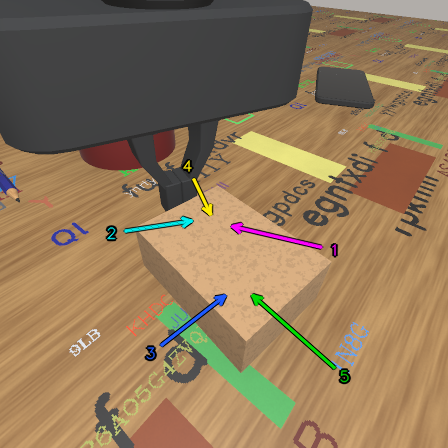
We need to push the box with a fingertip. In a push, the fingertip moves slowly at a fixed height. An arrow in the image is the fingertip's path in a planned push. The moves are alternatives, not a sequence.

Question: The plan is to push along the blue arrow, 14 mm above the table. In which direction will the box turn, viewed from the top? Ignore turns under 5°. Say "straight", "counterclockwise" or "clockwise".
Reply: counterclockwise

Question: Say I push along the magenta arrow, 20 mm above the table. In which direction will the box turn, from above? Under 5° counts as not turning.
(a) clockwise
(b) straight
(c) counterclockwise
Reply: c
